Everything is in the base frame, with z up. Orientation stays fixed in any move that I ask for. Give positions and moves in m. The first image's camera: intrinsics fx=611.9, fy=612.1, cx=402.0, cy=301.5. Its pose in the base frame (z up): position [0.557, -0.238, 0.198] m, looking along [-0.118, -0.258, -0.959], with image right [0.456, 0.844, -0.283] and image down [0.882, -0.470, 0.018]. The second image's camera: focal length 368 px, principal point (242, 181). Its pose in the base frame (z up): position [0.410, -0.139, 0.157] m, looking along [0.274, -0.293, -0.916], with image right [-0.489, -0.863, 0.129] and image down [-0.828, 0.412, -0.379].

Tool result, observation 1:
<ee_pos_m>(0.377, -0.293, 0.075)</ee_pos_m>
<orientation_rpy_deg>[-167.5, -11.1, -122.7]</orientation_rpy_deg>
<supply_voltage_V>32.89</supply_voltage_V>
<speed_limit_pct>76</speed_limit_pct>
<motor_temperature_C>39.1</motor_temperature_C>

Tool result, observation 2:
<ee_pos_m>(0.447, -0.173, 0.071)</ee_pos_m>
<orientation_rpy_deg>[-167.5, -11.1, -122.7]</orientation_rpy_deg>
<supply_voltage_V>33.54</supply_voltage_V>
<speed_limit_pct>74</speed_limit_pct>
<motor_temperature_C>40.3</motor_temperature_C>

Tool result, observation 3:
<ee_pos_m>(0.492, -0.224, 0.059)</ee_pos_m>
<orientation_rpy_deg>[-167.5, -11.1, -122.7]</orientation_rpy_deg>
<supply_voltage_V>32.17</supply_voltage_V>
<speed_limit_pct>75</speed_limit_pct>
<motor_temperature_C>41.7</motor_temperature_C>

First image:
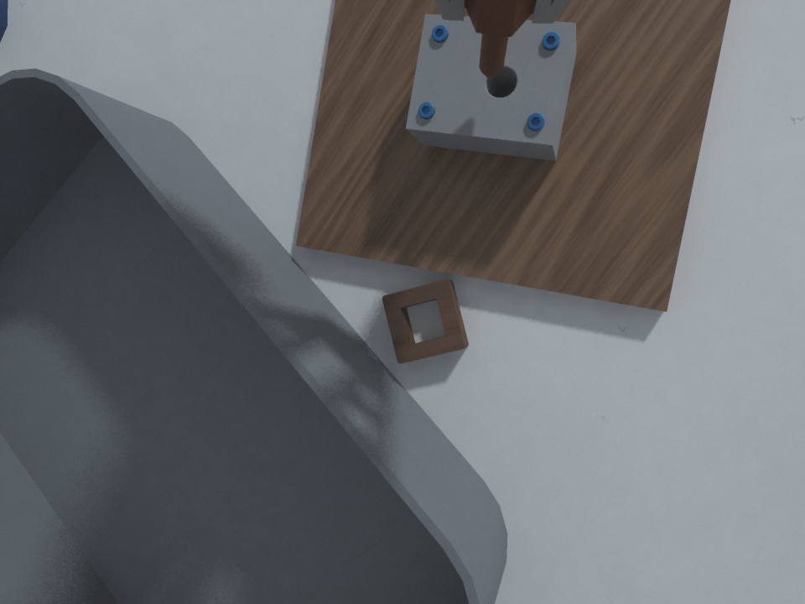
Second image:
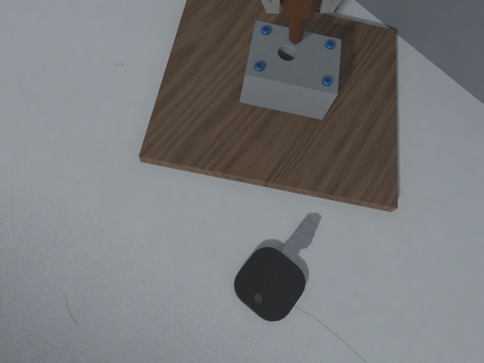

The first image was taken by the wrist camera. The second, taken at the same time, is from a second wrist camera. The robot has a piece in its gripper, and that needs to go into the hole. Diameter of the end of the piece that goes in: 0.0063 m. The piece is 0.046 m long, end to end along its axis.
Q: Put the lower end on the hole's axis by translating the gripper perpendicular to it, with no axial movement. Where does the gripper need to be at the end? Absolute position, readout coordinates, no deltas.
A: (0.493, -0.222, 0.059)

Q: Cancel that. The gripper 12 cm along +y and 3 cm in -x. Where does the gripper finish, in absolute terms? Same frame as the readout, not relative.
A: (0.462, -0.104, 0.059)

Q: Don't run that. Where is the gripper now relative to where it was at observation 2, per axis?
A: (0.045, -0.051, -0.012)
